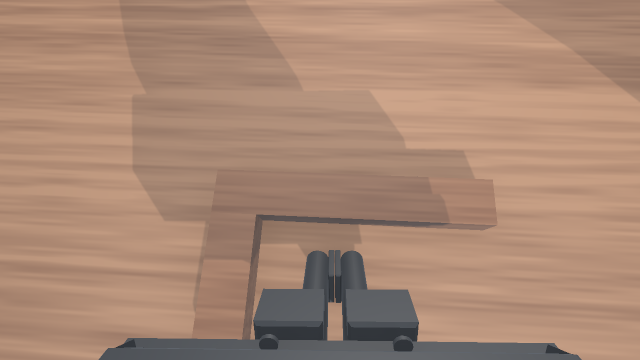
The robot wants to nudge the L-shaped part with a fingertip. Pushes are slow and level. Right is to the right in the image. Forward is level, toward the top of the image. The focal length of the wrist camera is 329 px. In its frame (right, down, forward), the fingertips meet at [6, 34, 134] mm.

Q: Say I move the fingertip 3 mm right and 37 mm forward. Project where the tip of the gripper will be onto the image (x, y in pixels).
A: [340, 175]

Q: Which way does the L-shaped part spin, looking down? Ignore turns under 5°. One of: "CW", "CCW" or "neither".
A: CCW

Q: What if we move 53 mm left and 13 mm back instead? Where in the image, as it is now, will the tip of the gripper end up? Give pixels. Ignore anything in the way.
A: [202, 297]
